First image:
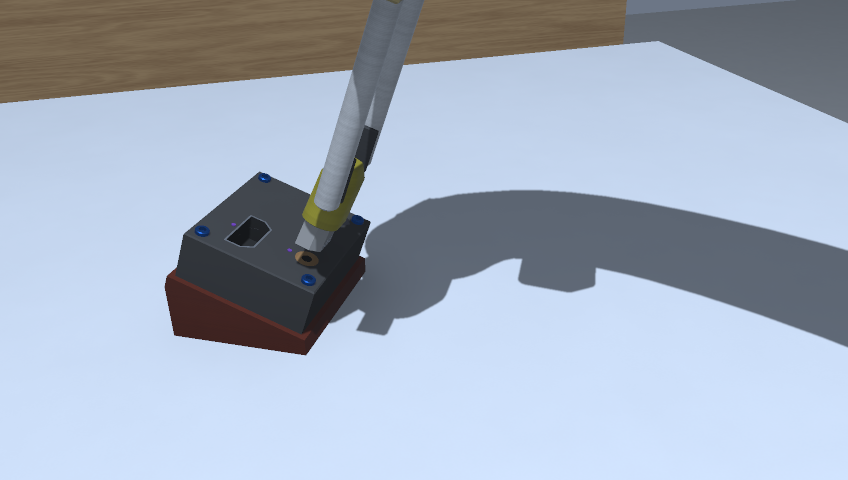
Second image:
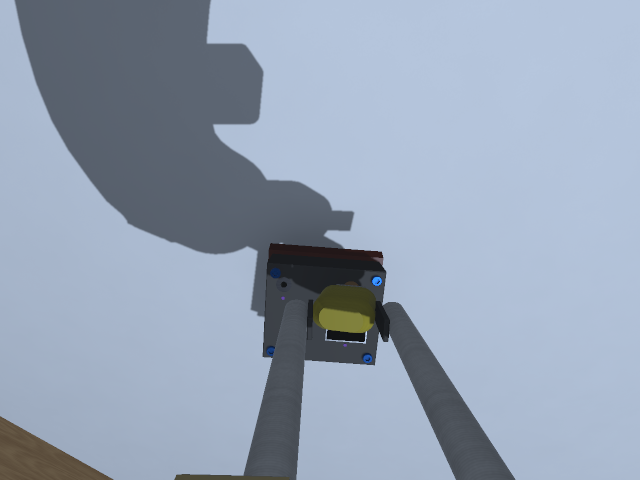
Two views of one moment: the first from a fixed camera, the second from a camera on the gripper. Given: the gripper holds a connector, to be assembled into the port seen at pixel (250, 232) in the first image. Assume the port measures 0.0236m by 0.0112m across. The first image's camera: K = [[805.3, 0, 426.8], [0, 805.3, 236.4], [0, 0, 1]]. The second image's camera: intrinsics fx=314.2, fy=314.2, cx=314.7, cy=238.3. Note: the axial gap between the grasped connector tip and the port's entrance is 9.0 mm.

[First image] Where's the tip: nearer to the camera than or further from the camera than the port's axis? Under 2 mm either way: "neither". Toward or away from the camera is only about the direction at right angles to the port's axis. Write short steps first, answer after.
The first image: tip at [313, 241], port at [250, 232]
The second image: tip at [350, 294], port at [346, 332]
Let g be the gap along the axis, d the offset away from the first image's camera, and s the offset to the right in the first image
s ≈ 27.2 mm
In the first image it looks 2.9 mm out along the axis: 0.83 g + 0.56 d - 0.03 s = 2.9
In the second image it looks 6.1 mm across the axis (right is positive): -1.0 d - 0.03 s = 6.1
Solving: g = 9.1 mm, d = -6.9 mm
So: nearer

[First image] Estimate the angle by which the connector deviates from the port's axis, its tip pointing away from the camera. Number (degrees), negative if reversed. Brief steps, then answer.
If it were straight, the connector would be seen about 56° from end-on
It's seen about 68° from end-on
Its back end leans 68 - 56 = 12° further from the camera, so its tip points nearer to the camera
So: -12

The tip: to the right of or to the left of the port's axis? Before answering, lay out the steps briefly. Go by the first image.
Tip at [313, 241], port at [250, 232]
Gap along the axis ≈ 9.0 mm
Pushed straight in, it lands at [308, 257]
Its miss has a component of 62.9 px to the right
Scale that way ≈ 2.31 px/mm
Offset = 62.9 / 2.31 = 27.2 mm
So: right

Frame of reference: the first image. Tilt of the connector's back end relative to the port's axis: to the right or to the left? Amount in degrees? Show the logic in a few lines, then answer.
Tip at [313, 241]
10 mm back along its center line: [322, 221]
If it were straight, that would be at [319, 222]
The difference has a component of 2.8 px to the right
At about 2.36 px/mm, that's 2.8 / 2.36 = 1.2 mm
Its back end leans asin(1.2 / 10) = 7° that way, so its tip points to the left
So: right, 7°
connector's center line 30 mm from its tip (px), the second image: [343, 312]
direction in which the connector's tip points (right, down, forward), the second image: [0.22, -0.12, 0.97]
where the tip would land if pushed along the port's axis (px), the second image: [348, 288]

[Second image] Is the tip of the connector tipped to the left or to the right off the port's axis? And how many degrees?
right, 11°

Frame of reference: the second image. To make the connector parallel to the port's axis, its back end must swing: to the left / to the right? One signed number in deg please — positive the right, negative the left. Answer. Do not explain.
11
